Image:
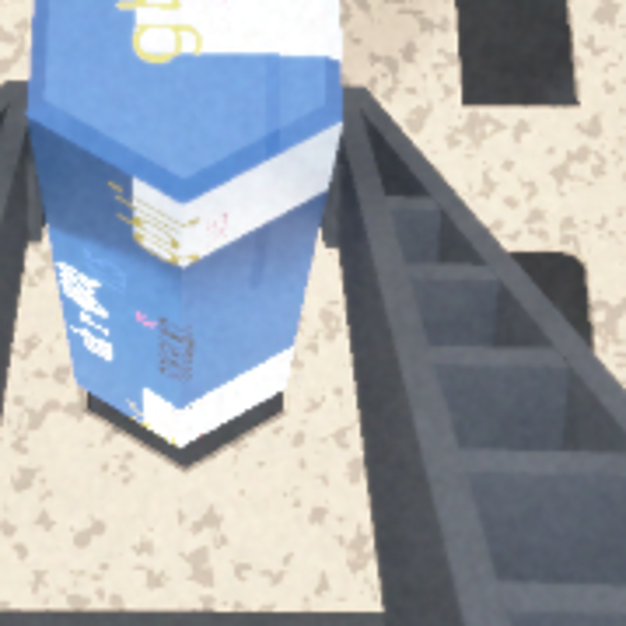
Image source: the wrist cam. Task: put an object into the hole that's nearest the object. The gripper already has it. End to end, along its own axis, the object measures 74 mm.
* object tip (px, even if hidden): [180, 329]
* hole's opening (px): [185, 351]
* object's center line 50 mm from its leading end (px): [183, 153]
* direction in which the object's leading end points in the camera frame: [0.02, 0.47, 0.88]
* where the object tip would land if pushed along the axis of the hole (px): [180, 399]
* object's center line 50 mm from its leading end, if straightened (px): [182, 191]
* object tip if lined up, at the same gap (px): [187, 273]
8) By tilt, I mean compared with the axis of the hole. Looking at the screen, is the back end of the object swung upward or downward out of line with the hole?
upward
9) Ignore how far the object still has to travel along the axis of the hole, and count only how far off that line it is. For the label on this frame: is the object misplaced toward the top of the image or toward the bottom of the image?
Bottom
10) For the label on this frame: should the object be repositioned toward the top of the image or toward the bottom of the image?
Top
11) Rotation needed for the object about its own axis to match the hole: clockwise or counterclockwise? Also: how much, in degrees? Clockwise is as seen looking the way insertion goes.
counterclockwise, 1°
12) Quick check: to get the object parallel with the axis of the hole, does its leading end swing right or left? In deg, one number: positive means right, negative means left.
0
